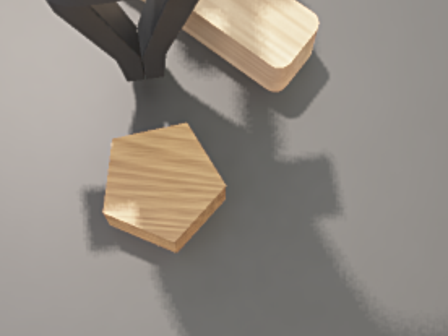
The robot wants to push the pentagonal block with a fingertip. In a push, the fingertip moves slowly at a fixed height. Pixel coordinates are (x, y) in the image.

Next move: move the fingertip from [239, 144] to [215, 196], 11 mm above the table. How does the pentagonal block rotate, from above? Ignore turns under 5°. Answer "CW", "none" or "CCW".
CW
